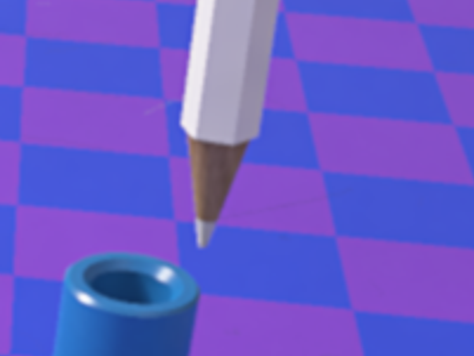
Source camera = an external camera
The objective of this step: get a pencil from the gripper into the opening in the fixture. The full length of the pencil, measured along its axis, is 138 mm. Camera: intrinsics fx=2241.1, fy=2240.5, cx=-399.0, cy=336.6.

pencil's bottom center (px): [202, 246]
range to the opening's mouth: 23.2 cm
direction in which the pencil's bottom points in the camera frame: [-0.01, 0.89, 0.45]
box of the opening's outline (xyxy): [91, 262, 174, 300]
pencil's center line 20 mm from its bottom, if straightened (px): [234, 65]
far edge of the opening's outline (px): [136, 263]
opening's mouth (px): [132, 281]
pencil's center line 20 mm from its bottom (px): [229, 62]
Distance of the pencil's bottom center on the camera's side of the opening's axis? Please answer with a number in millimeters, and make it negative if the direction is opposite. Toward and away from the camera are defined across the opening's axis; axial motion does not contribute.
-7.8
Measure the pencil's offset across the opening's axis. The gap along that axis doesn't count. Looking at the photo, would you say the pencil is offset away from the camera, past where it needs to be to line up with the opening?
Yes
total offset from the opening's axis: 10.0 mm
